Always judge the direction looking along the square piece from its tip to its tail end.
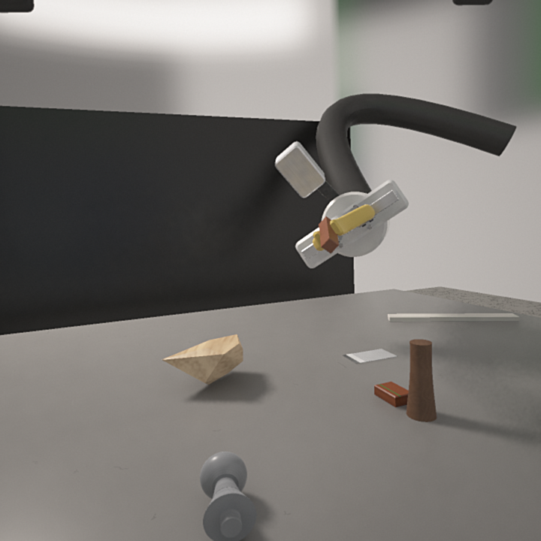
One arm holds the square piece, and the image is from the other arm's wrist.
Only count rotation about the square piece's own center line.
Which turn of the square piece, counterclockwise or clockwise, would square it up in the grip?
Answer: clockwise
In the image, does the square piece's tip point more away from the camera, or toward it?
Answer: toward
